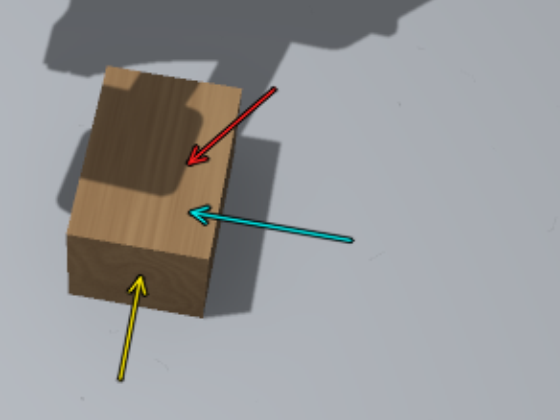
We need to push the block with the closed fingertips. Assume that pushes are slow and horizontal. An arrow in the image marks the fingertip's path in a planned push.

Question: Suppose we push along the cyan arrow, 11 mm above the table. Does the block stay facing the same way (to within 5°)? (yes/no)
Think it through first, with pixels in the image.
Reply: The push goes from (350, 240) to (191, 212).
In the image, it goes mostly left.
The center of mass is at (154, 191). Projected to the push's height, it's at (154, 205).
The push's line passes through the center of mass.
Pushing left, through the center of mass, slides it with almost no turn.
Answer: yes
